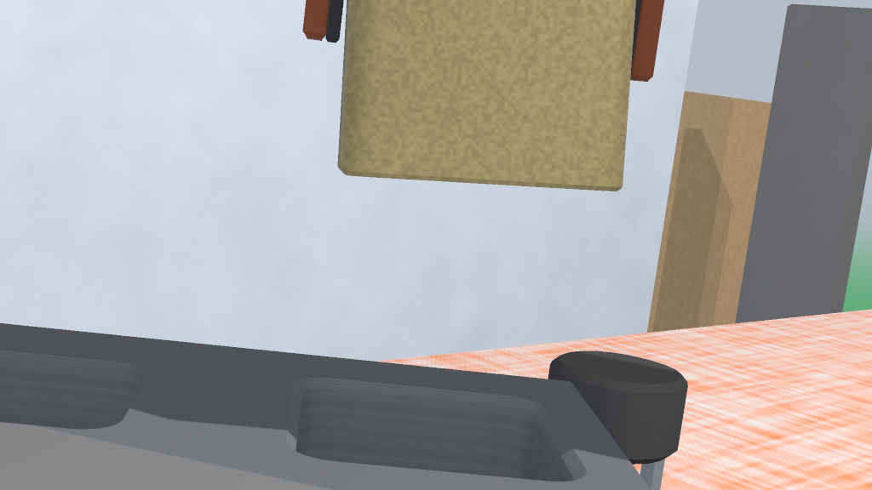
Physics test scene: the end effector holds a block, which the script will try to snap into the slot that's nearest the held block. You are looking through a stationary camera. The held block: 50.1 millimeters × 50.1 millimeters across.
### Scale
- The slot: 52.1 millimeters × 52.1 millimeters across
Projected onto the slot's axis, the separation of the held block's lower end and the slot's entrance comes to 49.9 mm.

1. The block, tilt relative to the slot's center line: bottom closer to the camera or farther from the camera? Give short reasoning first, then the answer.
If it were straight, the block would be seen about 85° from end-on
It's seen about 89° from end-on
Its top leans 89 - 85 = 4° farther from the camera, so its bottom points closer to the camera
So: closer

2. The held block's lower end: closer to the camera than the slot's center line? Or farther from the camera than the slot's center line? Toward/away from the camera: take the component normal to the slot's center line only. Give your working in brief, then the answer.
Bottom at (469, 180), slot at (429, 424)
Gap along the axis ≈ 49.9 mm
Pushed straight in, it lands at (436, 429)
Its miss has a component of 4.2 px closer to the camera
Scale that way ≈ 1.45 px/mm
Offset = 4.2 / 1.45 = 2.9 mm
So: closer

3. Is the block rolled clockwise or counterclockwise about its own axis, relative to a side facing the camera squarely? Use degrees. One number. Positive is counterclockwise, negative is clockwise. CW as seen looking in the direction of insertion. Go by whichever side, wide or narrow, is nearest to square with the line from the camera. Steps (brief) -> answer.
Across its bottom, its midline runs from (343, 172) to (592, 187)
Square to the camera, that would run from (343, 172) to (595, 188)
So it's rolled about 7° counterclockwise
So: 7

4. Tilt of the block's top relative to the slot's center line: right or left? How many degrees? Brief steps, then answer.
Bottom at (469, 180)
30 mm back along its center line: (479, 23)
If it were straight, that would be at (489, 23)
The difference has a component of 10.7 px left
At about 5.27 px/mm, that's 10.7 / 5.27 = 2.0 mm
Its top leans asin(2.0 / 30) = 4° that way, so its bottom points right
So: 4° left
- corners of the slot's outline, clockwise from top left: (302, 377), (535, 400), (582, 480), (296, 453)
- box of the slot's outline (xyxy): [296, 377, 582, 480]
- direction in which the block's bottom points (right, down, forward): [-0.06, 1.00, 0.07]
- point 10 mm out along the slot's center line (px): (435, 376)
